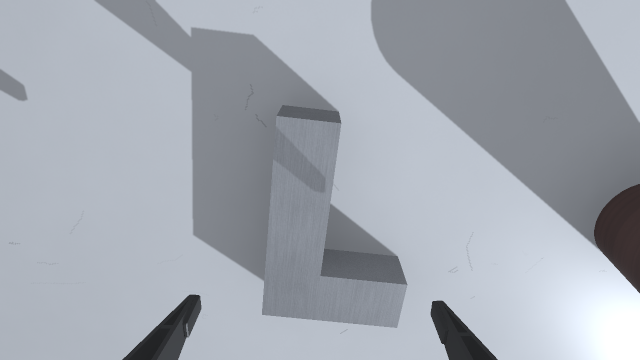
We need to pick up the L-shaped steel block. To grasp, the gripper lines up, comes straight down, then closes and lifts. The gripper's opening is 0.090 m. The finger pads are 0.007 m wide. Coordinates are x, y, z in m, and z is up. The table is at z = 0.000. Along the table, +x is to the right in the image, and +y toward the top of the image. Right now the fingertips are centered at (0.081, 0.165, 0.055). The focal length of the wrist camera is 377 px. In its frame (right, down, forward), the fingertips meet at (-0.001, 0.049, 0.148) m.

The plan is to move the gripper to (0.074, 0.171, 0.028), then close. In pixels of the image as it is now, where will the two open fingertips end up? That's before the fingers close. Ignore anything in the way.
(202, 251) and (401, 256)

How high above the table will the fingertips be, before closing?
0.028 m

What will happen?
The fingers miss it, and close on air.
